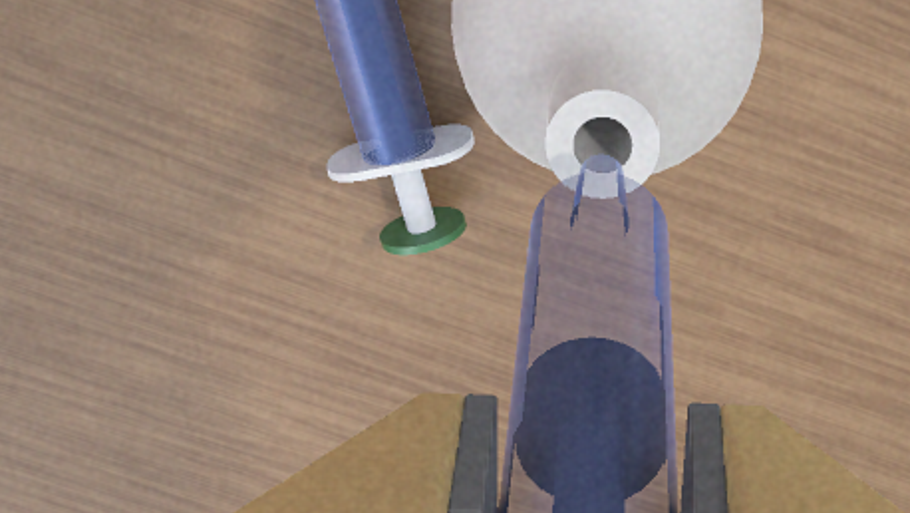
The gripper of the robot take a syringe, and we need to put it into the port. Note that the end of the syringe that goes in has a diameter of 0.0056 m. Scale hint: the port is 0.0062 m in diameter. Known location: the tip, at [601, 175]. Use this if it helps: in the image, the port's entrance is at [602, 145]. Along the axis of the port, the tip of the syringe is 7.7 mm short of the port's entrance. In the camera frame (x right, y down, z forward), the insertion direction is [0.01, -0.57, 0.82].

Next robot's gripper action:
It's lined up and straight, so slide it straight in.
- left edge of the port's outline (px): [572, 144]
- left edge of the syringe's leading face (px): [579, 174]
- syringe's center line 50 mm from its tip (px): [591, 439]
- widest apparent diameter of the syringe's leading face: 45 px
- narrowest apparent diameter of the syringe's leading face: 41 px
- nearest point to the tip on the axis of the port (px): [601, 175]
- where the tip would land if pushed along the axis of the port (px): [602, 145]
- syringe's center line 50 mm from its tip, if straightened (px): [591, 439]
